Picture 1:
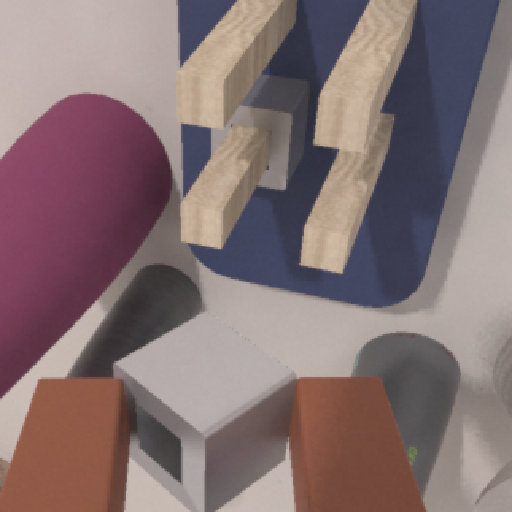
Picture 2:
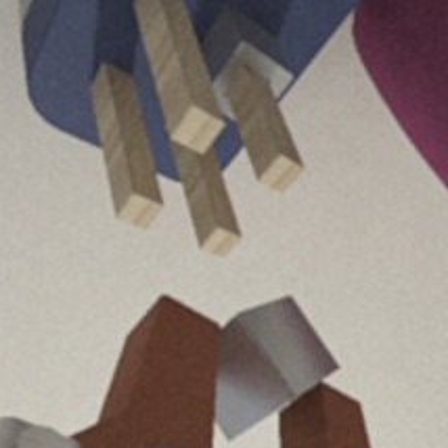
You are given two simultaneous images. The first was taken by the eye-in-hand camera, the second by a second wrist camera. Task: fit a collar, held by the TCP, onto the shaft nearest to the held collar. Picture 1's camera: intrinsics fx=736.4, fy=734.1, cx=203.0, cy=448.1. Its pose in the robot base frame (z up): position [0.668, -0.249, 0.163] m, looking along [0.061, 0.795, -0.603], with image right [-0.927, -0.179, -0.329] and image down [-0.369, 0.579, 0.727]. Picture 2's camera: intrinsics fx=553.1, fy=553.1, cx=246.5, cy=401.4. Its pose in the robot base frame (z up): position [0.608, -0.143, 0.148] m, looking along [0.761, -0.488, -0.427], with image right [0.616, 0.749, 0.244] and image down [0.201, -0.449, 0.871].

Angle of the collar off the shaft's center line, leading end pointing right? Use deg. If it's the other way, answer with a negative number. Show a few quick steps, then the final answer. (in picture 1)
Leading end at x=246, y=386
10 mm back along its center line: x=186, y=426
If it were straight, that would be at x=221, y=445
The difference has a component of 39.9 px left
At about 8.55 px/mm, that's 39.9 / 8.55 = 4.7 mm
Its back end leans asin(4.7 / 10) = 28° that way, so its leading end points right
=> 28

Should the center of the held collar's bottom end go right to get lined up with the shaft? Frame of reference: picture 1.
Yes

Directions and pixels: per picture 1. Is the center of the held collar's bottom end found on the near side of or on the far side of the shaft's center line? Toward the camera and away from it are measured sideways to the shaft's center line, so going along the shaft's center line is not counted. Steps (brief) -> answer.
Picture 1: leading end at x=246, y=386, shaft at x=323, y=250
Picture 2: leading end at x=235, y=329, shaft at x=198, y=130
Let g be the gap along the axis, d the offset away from picture 1's camera, and s the offset to the right in picture 1
s ≈ -2.6 mm
In picture 1 it looks 18.4 mm out along the axis: 0.58 g + 0.81 d + 0.01 s = 18.4
In picture 2 it looks 28.1 mm out along the axis: 0.62 g - 0.35 d - 0.7 s = 28.1
Solving: g = 39.3 mm, d = -5.4 mm
=> Near side

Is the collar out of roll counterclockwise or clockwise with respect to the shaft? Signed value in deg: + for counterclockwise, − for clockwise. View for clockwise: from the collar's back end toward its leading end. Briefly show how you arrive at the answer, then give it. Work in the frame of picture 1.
Across its leading end, its midline runs from x=204, y=355 to x=292, y=420
Matched to the shaft, that would run from x=204, y=355 to x=292, y=420
So it's rolled about 0°
=> 0

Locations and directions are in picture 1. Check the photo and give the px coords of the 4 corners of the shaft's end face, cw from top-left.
x=304, y=227, x=348, y=236, x=342, y=273, x=299, y=265

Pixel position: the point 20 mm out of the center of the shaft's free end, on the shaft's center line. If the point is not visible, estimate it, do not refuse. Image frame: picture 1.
x=292, y=328

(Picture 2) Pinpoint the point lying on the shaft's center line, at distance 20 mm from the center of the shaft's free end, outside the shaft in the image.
x=223, y=211

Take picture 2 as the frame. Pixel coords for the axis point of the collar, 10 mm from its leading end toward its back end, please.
x=270, y=382

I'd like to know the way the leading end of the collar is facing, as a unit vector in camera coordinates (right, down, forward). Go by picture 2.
[-0.55, -0.83, 0.05]

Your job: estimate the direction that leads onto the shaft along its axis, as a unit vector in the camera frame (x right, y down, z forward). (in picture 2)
[-0.24, -0.87, 0.43]

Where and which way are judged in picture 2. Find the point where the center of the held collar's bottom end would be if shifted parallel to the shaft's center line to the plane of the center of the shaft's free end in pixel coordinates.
x=185, y=158

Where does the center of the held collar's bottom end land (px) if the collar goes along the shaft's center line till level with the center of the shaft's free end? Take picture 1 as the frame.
x=320, y=217

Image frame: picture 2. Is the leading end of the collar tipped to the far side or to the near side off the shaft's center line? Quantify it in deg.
23° to the near side

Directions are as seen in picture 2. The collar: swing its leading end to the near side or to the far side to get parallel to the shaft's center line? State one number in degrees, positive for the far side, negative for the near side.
23

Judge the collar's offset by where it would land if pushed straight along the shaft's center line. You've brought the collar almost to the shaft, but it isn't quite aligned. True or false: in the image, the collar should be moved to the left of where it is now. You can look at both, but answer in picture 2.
False

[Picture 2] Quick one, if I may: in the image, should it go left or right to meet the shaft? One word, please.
right

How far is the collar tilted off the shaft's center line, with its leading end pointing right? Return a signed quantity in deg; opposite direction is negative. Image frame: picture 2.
-17

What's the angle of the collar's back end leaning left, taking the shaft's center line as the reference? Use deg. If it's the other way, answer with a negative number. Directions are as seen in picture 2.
-17
